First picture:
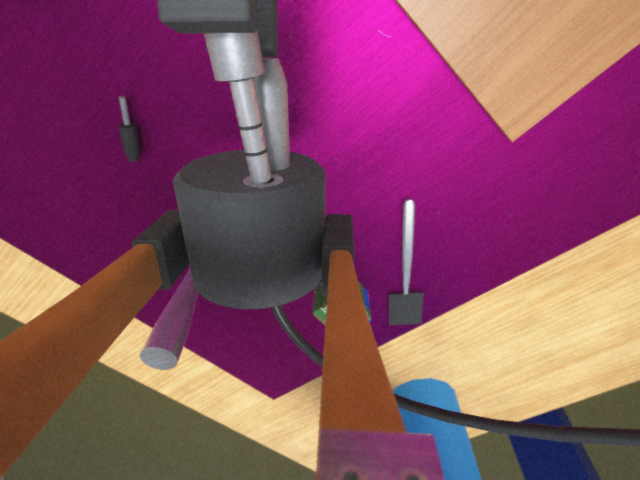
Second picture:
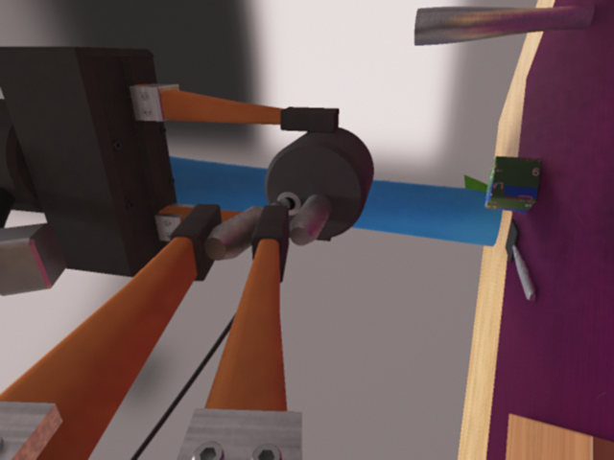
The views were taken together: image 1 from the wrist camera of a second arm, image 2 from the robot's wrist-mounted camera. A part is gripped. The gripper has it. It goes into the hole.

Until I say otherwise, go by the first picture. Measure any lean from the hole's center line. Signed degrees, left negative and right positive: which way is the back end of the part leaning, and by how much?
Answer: -7°
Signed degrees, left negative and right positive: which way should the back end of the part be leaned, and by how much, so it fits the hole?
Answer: +7°
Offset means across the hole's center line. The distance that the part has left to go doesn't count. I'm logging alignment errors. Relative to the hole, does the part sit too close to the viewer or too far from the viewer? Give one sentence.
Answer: It sits too close to the viewer.
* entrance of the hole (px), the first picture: (263, 180)
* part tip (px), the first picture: (262, 180)
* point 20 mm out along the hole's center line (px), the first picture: (258, 113)
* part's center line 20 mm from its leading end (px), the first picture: (248, 114)
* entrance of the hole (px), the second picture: (288, 203)
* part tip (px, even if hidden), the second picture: (284, 203)
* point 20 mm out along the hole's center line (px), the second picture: (275, 219)
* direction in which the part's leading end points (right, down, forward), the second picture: [0.32, -0.31, 0.90]
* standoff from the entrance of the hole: 0.4 mm
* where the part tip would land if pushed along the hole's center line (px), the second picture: (285, 203)
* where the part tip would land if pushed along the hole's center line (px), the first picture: (262, 182)
